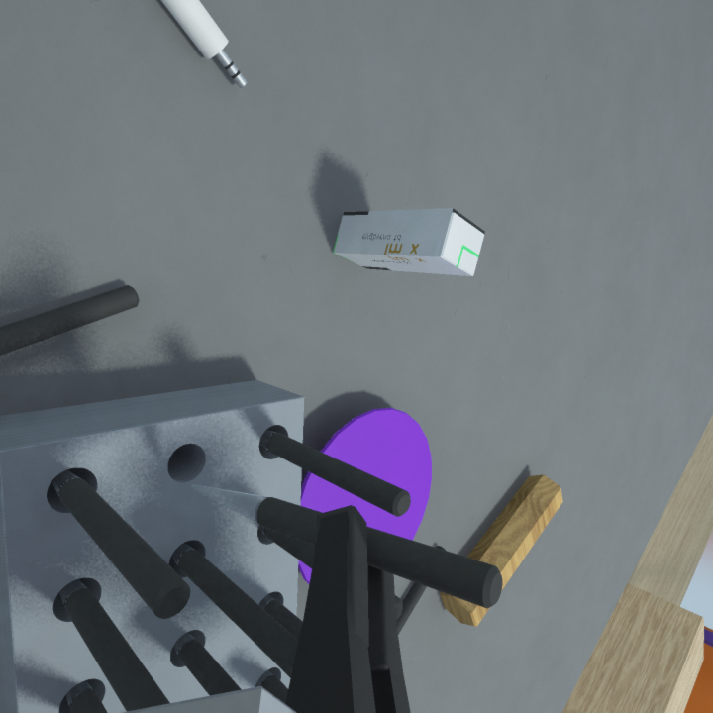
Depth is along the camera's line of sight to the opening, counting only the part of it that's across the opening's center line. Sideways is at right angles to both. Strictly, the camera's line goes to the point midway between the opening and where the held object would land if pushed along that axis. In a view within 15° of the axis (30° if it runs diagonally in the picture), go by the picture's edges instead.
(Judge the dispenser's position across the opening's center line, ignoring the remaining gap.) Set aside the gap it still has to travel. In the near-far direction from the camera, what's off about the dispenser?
It's too near the camera.
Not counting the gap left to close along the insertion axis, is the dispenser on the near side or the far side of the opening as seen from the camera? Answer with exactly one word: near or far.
near
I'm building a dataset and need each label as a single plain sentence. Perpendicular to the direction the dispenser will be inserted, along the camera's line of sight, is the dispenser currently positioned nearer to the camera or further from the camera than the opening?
It is positioned nearer to the camera.
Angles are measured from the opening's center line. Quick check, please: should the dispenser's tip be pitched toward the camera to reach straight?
No
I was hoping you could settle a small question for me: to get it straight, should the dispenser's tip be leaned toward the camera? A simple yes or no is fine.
No
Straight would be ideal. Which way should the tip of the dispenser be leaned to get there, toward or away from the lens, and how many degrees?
Away from the lens, 2°
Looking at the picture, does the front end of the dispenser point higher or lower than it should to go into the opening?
lower
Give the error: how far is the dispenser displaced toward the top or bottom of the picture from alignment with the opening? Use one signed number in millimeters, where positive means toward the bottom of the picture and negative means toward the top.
+4.7 mm
